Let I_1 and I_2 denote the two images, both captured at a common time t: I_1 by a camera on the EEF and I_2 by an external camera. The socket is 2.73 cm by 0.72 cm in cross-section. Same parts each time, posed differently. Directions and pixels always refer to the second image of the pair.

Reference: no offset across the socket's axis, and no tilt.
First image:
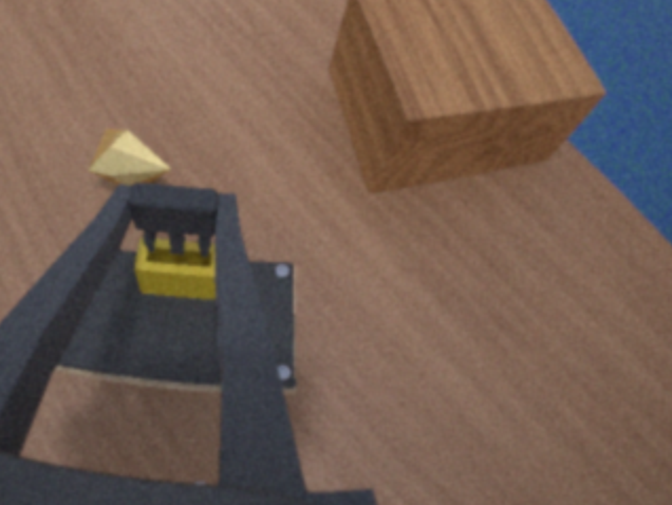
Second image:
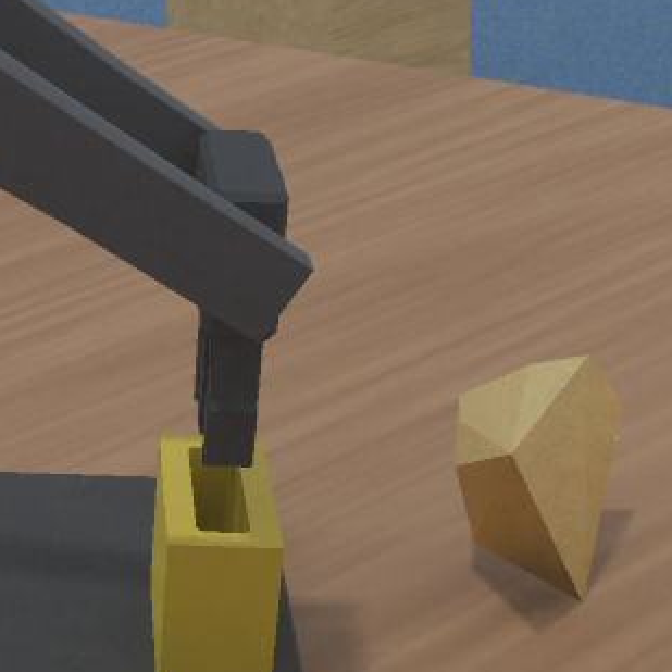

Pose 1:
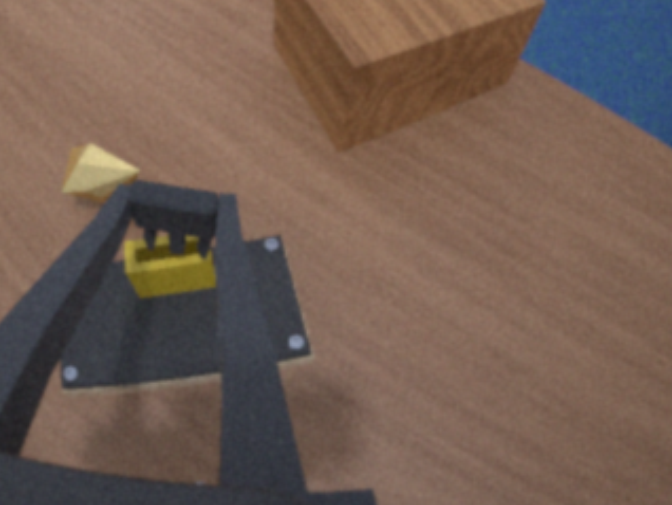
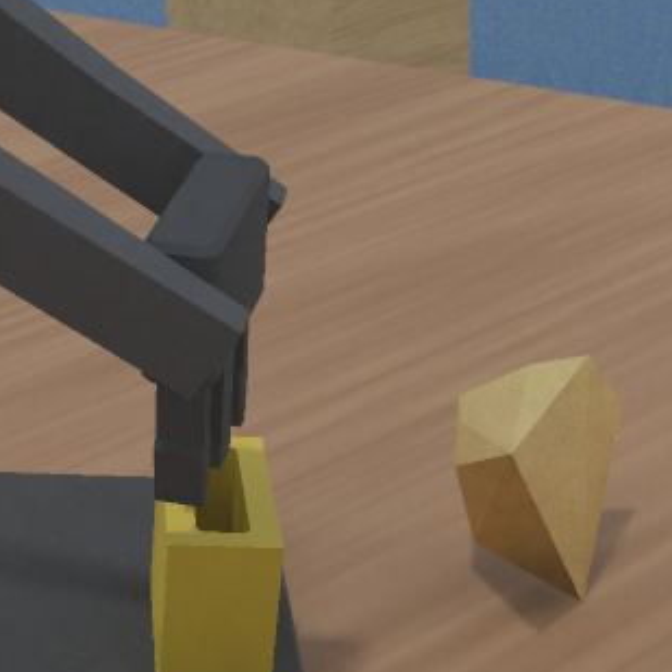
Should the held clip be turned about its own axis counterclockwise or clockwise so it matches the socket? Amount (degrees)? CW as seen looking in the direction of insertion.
17.1° counterclockwise

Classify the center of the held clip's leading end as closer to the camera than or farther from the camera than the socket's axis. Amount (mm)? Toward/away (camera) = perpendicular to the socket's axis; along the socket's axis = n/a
6 mm closer

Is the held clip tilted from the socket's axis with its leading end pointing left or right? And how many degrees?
1.9° right

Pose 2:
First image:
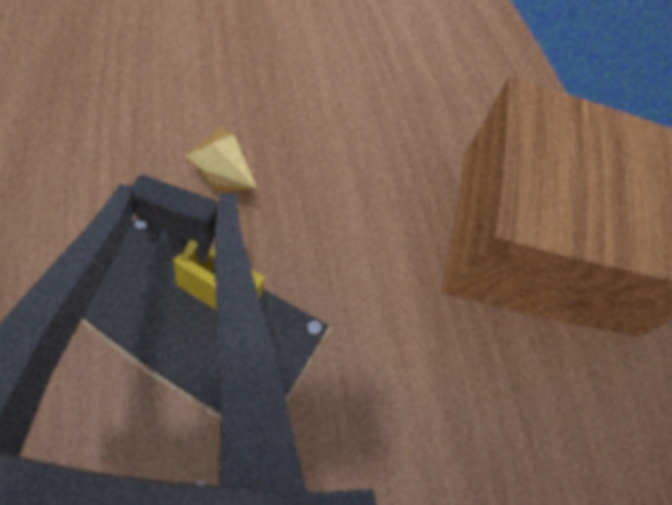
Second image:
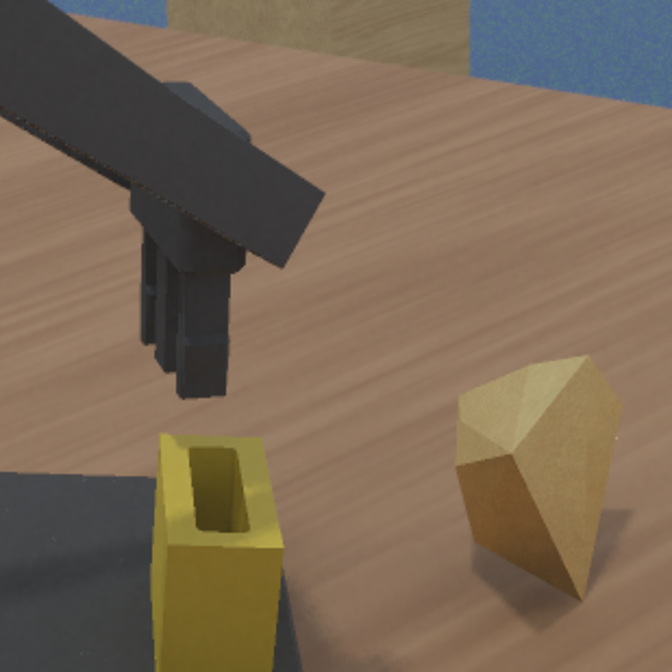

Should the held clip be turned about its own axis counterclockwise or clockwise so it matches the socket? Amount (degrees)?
12.5° clockwise

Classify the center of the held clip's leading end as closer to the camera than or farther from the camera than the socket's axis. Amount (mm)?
15 mm farther

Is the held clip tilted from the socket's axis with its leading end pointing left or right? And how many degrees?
1.8° right
